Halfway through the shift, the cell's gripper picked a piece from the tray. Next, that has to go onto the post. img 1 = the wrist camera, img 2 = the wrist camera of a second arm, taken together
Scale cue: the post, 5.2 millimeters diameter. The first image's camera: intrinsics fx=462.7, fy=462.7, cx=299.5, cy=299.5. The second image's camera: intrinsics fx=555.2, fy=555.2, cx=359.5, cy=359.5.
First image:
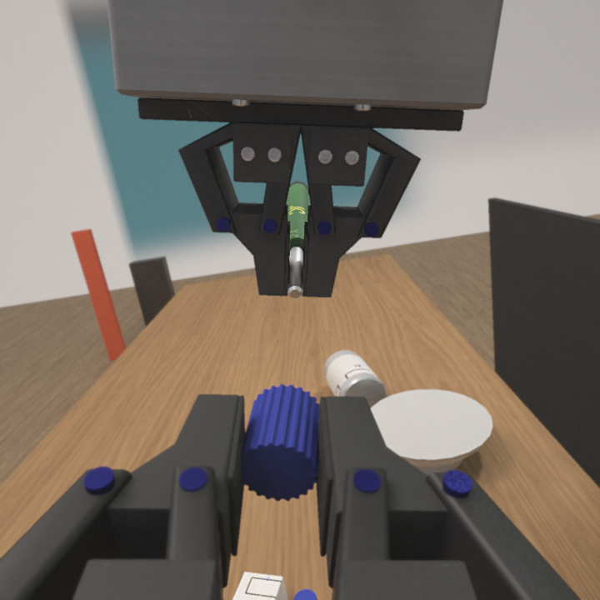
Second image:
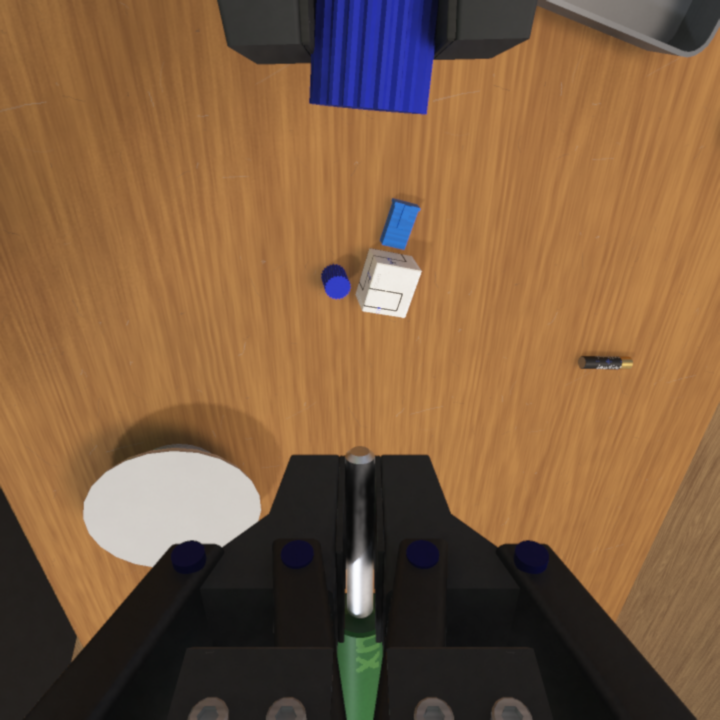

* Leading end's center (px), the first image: (287, 411)
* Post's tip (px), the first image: (295, 294)
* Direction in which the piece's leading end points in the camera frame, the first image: [0.09, -0.47, 0.88]
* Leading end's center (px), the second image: (368, 109)
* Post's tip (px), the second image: (359, 451)
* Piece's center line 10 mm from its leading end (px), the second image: (374, 27)
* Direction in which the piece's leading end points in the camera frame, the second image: [-0.08, 0.92, 0.39]
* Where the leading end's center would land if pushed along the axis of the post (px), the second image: (366, 441)
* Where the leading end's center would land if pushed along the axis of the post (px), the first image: (291, 302)

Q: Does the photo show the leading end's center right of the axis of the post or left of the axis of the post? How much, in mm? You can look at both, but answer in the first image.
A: 1.1 mm left

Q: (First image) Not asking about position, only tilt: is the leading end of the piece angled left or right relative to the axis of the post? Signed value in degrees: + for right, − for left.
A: 5

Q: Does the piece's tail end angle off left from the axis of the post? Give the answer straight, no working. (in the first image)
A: Yes

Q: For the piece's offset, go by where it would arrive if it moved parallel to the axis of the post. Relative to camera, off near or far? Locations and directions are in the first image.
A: Far

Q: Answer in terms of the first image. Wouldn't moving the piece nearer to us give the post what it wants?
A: Yes
